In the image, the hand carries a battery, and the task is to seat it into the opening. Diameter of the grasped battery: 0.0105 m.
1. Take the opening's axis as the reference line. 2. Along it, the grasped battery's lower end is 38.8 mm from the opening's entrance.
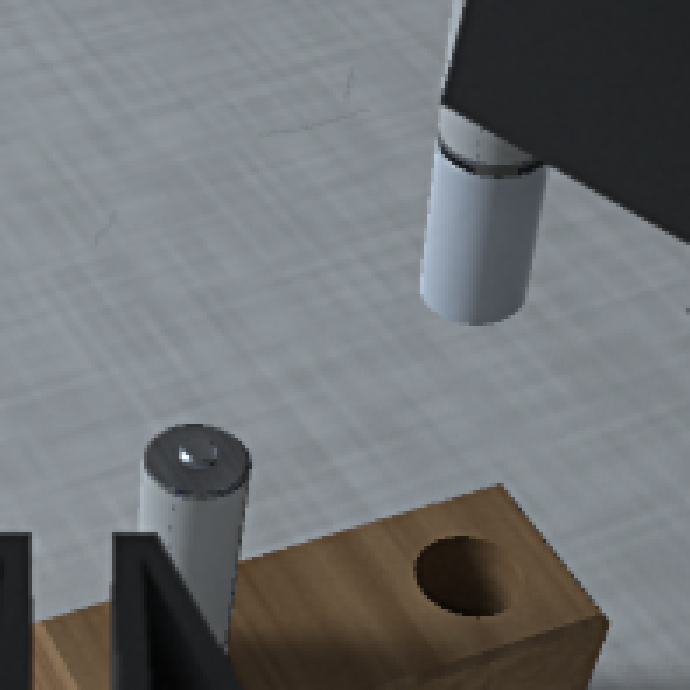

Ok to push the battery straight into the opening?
Not yet. Tilt the battery's back end 3.5° right and 4.7° away from the camera, pivoting on its leading end. Move the battery 6.9 mm right and 0.8 mm towards the camera. Then guide it straight in.
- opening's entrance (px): (469, 576)
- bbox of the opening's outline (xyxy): [414, 536, 523, 617]
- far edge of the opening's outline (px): (478, 538)
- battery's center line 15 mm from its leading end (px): (490, 171)
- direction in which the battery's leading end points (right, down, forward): [0.06, 0.60, 0.80]
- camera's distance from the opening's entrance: 22.5 cm
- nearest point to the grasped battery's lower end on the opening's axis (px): (540, 310)
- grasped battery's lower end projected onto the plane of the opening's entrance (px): (410, 557)
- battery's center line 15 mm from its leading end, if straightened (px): (502, 164)
